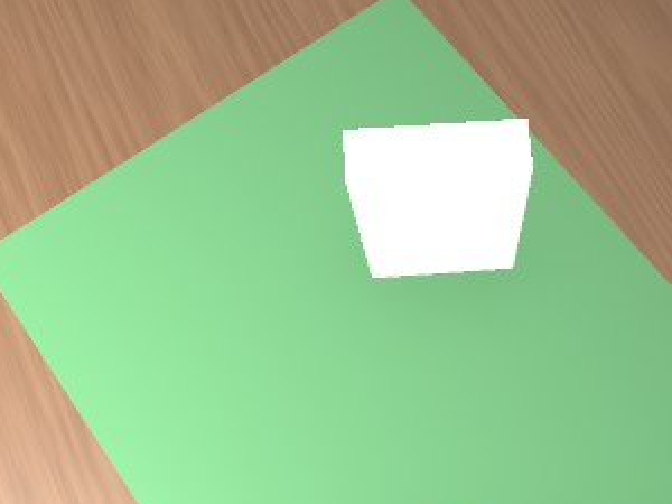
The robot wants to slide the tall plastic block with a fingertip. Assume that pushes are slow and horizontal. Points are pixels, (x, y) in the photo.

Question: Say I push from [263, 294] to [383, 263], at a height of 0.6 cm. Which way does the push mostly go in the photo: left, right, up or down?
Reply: right

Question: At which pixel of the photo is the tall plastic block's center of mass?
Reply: [439, 208]

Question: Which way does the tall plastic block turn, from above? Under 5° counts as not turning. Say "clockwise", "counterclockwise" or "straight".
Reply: straight
